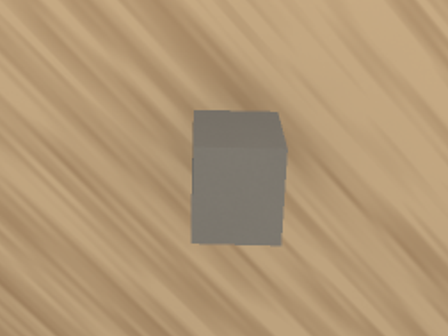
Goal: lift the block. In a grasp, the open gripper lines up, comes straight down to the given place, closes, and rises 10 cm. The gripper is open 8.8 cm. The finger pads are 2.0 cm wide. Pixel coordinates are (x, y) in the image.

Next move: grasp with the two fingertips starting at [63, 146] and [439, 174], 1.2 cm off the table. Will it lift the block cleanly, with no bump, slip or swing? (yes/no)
yes
